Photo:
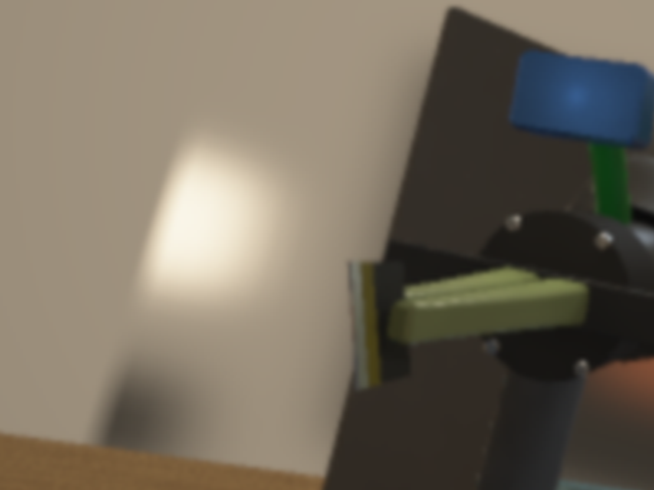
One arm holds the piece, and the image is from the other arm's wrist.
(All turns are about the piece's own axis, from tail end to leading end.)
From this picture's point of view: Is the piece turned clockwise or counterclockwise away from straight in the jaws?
Counterclockwise
